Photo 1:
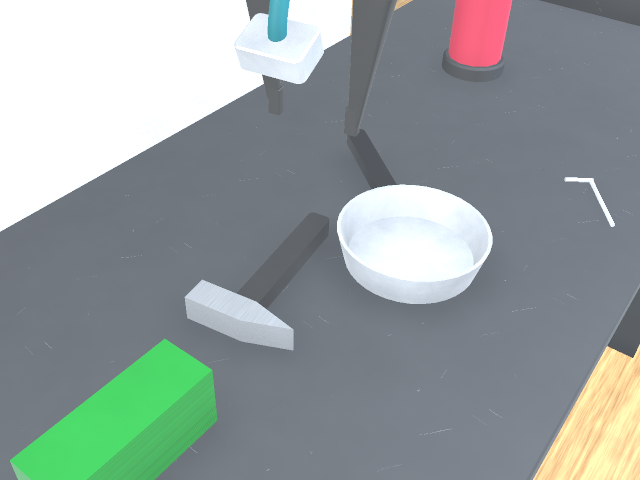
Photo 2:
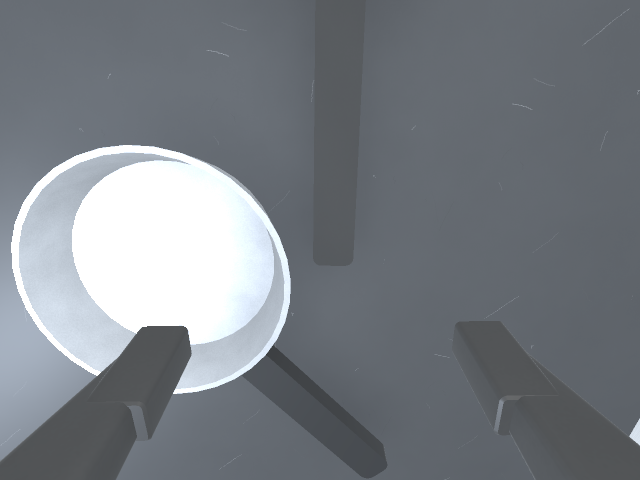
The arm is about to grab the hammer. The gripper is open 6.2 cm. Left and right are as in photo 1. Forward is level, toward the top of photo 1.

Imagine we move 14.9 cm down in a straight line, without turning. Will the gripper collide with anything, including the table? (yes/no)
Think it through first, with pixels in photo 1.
Path of the gripper's tip: (313, 122) to (309, 253)
Height above the table: 15.0 cm to 0.0 cm
After 11.3 cm, a finger hits the pan at (341, 232).
Answer: yes
